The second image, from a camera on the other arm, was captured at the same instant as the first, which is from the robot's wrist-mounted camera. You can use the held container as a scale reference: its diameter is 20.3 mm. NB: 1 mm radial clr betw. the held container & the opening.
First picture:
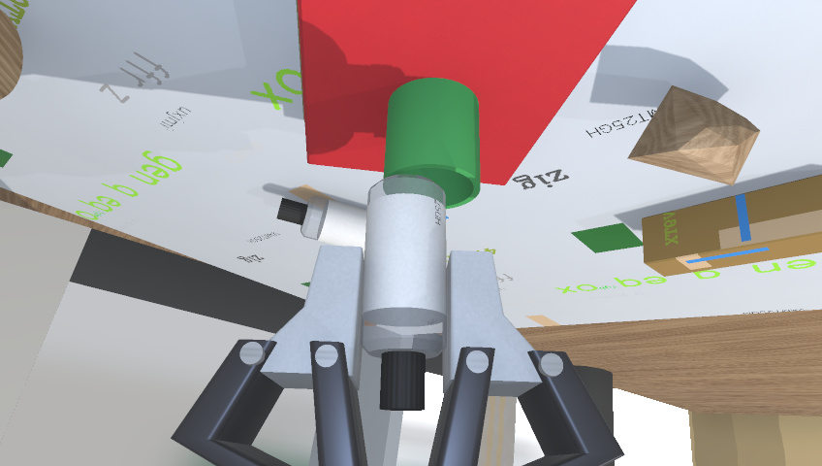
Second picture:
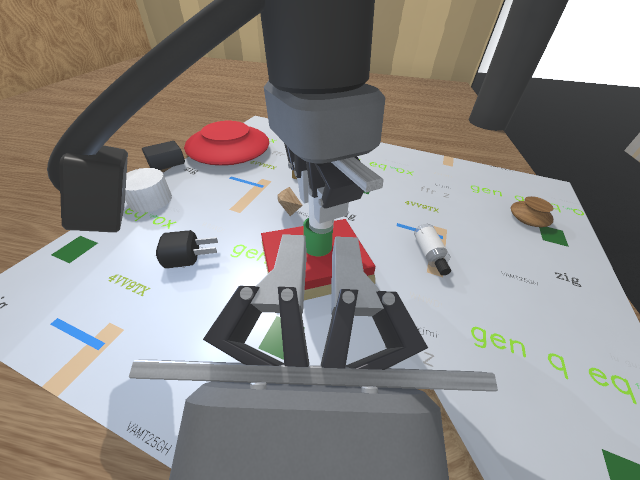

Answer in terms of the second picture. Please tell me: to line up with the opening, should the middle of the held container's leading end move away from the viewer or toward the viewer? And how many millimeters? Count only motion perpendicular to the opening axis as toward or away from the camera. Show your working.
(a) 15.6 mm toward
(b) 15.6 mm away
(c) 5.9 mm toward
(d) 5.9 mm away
The second picture: leading end at (321, 228), opening at (318, 224)
The first picture: leading end at (406, 189), opening at (431, 189)
Let g be the gap along the axis, d the offset away from the second picture's camera, and s the offset to the right in the second picture
s ≈ 2.8 mm
In the second picture it looks -3.3 mm out along the axis: 0.8 g + 0.6 d = -3.3
In the first picture it looks -6.5 mm across the axis (right is positive): 0.89 d - 0.46 s = -6.5
Solving: g = 0.3 mm, d = -5.9 mm
So: d
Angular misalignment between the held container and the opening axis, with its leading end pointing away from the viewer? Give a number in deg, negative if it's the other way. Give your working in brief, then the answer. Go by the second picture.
If it were straight, the held container would be seen about 52° from end-on
It's seen about 54° from end-on
Its rear end leans 54 - 52 = 2° away from the viewer, so its leading end points toward the viewer
So: -2
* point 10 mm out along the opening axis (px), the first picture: (430, 223)
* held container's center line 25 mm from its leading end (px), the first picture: (404, 280)
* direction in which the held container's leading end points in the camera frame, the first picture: [0.01, -0.92, 0.38]
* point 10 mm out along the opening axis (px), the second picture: (318, 214)
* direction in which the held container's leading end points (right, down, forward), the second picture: [-0.01, 0.81, 0.59]
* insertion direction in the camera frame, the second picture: [-0.02, 0.79, 0.61]
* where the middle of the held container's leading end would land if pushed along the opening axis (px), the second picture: (321, 228)
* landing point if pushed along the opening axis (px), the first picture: (406, 188)
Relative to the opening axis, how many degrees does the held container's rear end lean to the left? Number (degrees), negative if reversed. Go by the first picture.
-1
